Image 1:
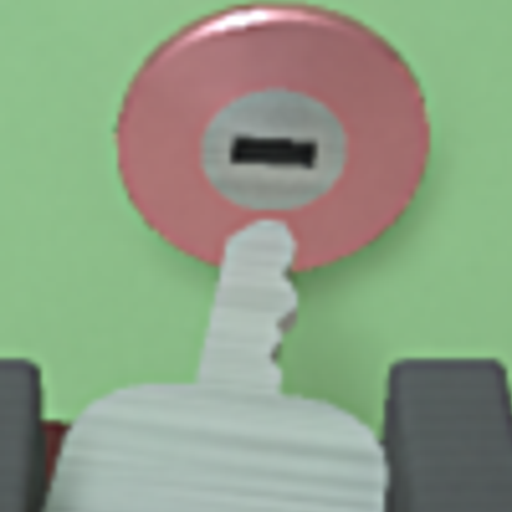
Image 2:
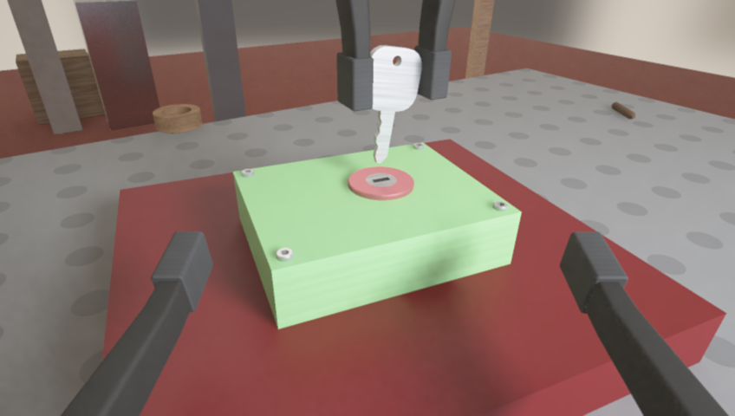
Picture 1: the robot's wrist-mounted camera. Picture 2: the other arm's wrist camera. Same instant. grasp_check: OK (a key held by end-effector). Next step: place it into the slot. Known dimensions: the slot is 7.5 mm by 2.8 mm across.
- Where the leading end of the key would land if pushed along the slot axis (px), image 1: [268, 187]
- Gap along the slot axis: 6 mm
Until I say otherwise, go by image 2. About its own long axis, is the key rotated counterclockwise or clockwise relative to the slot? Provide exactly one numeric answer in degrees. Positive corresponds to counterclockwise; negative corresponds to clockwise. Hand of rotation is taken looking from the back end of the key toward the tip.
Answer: 5
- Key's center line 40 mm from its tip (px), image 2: [394, 61]
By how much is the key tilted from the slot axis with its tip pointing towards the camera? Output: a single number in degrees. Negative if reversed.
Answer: 6
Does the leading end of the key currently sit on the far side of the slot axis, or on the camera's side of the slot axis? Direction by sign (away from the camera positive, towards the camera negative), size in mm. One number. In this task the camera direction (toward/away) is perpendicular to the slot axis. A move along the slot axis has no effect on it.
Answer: 3
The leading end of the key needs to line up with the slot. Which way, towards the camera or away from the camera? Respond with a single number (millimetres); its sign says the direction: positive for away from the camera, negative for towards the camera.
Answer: -3
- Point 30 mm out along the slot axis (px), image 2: [383, 108]
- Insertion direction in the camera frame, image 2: [-0.01, 0.87, 0.50]
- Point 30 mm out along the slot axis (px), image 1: [294, 381]
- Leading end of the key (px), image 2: [377, 162]
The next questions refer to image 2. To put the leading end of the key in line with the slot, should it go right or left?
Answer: Right
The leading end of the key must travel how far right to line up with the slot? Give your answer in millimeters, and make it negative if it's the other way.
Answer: 2
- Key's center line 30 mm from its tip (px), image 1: [222, 482]
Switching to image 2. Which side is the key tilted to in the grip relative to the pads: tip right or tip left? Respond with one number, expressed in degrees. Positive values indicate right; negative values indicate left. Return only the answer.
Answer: -10
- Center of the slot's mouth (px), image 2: [381, 179]
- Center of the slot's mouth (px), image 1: [274, 151]
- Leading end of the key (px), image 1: [271, 230]
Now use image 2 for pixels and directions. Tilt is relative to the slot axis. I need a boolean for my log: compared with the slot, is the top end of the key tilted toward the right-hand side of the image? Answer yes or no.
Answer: yes
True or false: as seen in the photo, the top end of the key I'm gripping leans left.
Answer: False
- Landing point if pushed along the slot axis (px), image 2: [377, 176]
